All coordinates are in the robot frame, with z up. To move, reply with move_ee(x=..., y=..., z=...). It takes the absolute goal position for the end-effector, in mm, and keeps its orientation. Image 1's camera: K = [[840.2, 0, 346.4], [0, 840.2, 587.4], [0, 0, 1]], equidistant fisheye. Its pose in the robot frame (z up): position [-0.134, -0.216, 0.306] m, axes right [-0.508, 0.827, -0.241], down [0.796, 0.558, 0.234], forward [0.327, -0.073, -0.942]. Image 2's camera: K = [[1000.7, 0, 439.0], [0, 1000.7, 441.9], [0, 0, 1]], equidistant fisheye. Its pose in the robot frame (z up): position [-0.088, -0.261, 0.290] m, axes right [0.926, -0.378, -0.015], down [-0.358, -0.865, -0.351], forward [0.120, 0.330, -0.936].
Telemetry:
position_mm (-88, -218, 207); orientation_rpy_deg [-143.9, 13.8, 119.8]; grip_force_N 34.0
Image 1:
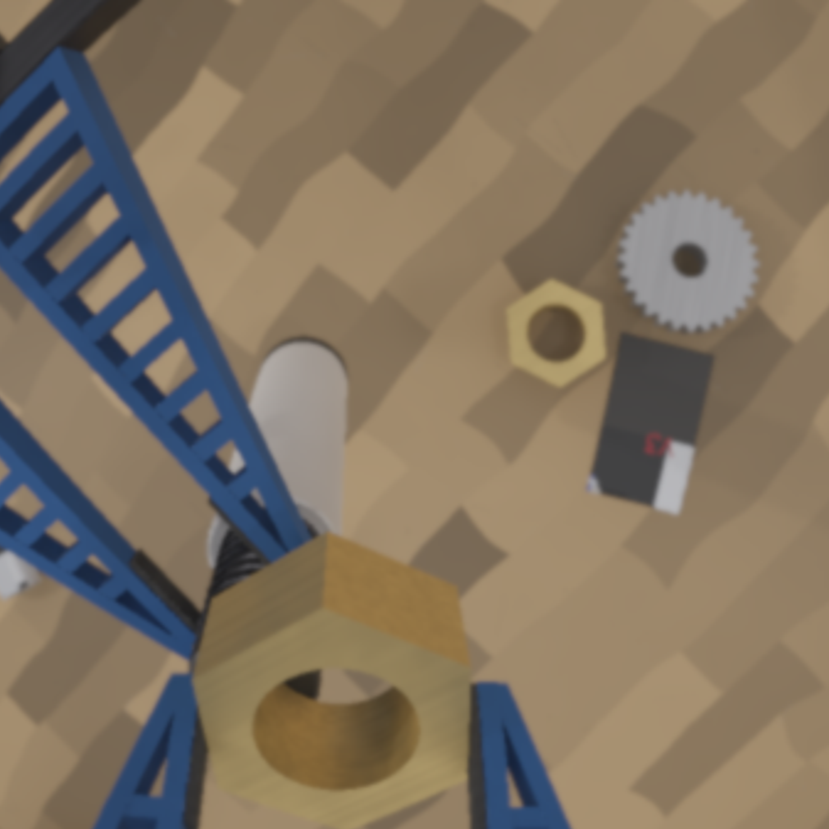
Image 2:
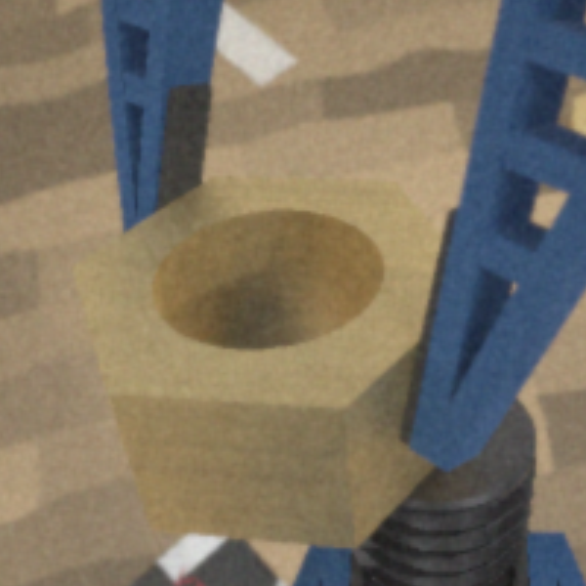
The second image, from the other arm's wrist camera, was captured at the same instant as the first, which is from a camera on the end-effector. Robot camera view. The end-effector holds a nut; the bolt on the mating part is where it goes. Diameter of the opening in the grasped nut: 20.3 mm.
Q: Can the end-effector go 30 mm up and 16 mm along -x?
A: move_ee(x=-104, y=-218, z=237)
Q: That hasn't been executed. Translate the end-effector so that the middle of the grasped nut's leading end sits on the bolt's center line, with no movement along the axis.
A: move_ee(x=-75, y=-225, z=207)
